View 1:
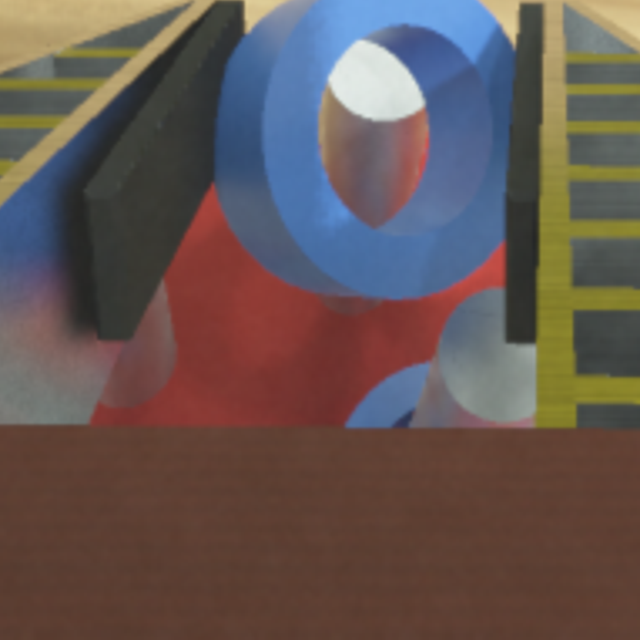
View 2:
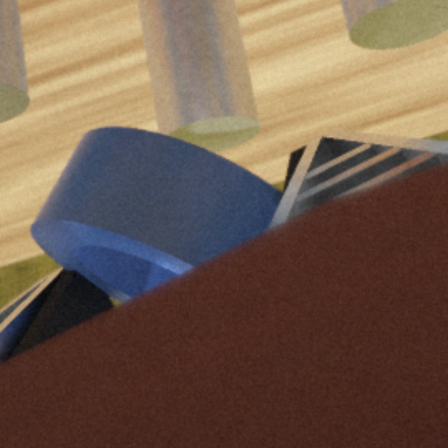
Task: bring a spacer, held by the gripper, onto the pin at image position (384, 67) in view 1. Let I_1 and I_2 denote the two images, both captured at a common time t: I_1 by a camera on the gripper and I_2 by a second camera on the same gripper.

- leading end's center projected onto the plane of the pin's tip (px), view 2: (185, 98)
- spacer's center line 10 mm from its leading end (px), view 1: (409, 127)
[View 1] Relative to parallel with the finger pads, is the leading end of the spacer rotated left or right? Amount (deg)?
39 degrees left
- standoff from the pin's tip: 11 mm
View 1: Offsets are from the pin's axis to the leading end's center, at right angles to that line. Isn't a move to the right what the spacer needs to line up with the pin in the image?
Yes
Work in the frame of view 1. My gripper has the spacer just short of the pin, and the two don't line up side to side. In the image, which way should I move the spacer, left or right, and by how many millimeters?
Right, 3 mm
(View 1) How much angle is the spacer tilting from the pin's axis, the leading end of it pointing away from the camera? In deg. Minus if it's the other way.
18
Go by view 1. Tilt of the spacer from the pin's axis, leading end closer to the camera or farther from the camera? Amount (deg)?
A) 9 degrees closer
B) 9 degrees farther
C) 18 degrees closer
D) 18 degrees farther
D
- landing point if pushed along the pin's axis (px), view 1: (342, 185)
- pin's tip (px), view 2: (211, 136)
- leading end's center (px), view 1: (348, 135)
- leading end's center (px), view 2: (202, 197)
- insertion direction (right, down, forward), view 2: [-0.22, -0.90, 0.38]
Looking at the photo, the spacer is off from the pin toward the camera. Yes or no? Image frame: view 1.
Yes
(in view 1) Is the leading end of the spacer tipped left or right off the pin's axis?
left
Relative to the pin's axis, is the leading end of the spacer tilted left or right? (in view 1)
left
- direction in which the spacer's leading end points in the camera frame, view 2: [0.35, -0.80, 0.48]
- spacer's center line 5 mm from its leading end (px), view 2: (180, 241)
